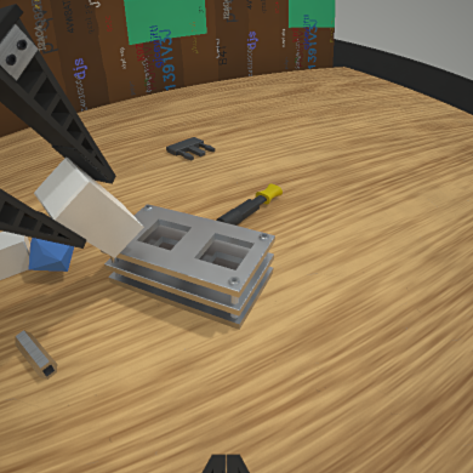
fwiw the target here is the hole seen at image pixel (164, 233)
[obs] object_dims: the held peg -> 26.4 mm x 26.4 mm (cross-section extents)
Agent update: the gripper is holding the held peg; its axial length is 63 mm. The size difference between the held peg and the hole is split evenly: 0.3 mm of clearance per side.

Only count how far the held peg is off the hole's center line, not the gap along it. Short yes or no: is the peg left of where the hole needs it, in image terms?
Yes

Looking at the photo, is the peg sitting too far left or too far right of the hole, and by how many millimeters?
Too far left, 28.3 mm

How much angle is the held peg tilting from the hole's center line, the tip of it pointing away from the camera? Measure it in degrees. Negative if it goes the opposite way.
27

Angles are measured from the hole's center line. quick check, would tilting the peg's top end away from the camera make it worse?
no
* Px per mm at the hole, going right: 1.5
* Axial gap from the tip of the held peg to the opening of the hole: 11.3 mm

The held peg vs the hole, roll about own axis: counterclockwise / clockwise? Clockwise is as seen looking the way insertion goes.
Clockwise

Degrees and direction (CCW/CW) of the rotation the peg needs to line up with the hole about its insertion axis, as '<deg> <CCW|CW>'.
25 CCW
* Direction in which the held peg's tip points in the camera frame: [0.29, 0.28, 0.92]
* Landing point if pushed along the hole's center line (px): (122, 244)

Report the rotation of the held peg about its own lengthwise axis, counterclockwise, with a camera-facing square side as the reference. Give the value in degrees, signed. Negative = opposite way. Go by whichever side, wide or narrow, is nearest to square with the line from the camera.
-10

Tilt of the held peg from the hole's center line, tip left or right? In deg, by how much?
Right, 22 degrees

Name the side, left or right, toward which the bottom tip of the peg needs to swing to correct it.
left
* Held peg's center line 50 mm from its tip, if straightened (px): (102, 159)
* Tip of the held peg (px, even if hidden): (119, 230)
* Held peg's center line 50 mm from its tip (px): (72, 197)

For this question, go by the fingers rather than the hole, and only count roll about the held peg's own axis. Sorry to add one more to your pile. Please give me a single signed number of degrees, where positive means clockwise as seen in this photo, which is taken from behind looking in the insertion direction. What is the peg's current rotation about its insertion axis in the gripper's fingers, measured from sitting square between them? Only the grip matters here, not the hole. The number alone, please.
25

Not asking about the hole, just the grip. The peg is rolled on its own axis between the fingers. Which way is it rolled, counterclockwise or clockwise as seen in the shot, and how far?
Clockwise, 25°

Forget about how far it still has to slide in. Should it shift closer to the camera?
No

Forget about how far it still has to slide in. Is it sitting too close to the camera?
Yes
